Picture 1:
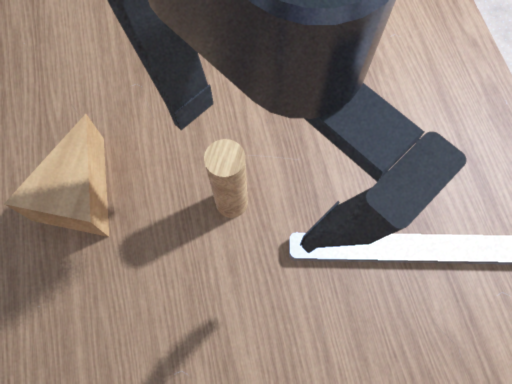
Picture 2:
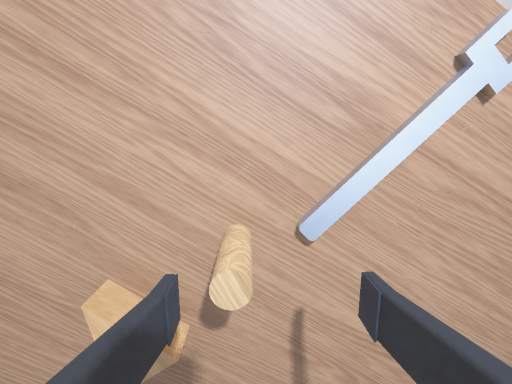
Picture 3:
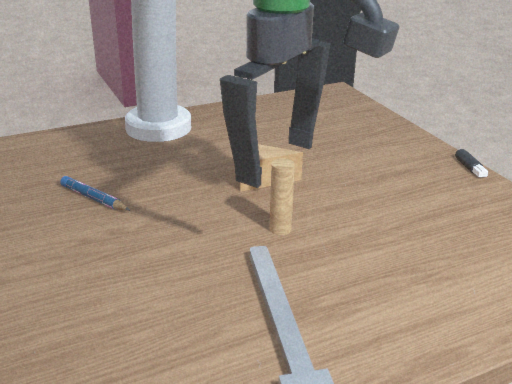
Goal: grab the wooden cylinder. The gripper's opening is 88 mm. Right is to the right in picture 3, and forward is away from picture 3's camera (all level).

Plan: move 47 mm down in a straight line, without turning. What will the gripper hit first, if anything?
Nothing
